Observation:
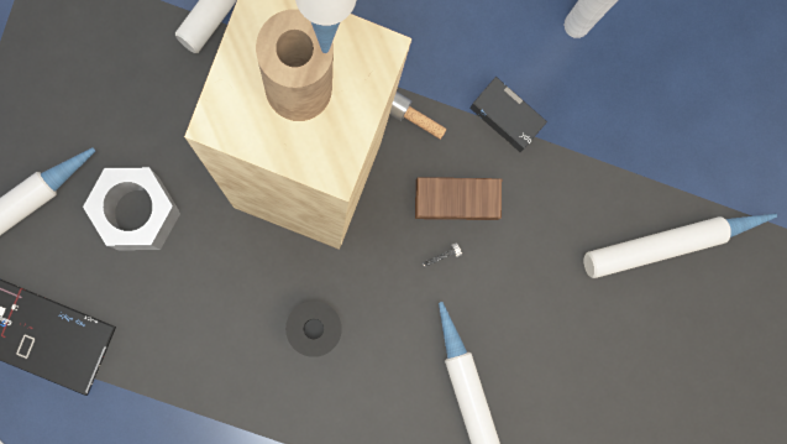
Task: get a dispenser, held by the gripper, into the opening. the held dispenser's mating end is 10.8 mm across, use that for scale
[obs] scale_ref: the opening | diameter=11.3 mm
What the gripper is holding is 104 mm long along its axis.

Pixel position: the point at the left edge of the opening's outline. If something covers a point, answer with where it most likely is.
(275, 49)
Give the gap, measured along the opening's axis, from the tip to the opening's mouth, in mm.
16
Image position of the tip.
(325, 49)
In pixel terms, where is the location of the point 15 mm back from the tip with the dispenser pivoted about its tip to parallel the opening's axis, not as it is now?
(325, 24)
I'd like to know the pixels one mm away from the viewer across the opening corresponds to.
3.4
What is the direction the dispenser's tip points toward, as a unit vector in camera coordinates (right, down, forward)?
[-0.03, -0.02, 1.00]
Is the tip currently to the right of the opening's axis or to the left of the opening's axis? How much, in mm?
9 mm right
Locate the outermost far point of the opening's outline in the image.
(293, 29)
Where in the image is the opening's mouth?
(294, 48)
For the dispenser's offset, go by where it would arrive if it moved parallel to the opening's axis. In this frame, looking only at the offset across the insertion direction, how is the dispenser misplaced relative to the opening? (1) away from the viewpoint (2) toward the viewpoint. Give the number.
2
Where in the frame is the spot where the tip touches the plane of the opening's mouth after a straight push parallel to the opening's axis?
(325, 72)
